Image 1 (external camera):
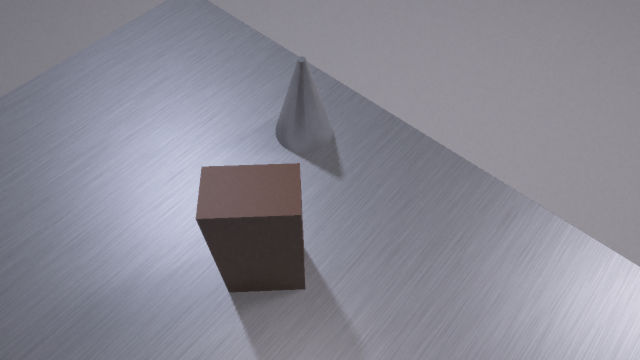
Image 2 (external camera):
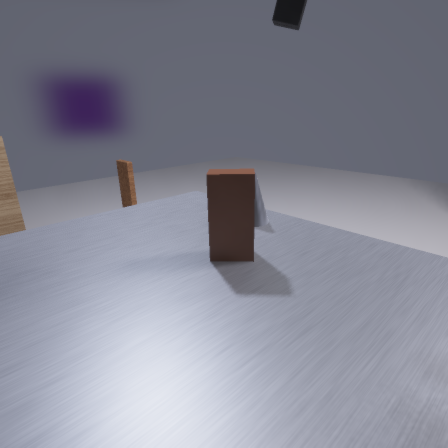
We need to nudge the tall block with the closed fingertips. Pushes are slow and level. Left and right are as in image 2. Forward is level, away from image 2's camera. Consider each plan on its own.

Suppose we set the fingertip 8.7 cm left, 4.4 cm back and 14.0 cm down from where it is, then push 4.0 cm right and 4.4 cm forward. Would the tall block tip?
Yes.

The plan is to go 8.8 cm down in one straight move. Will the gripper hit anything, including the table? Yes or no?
No
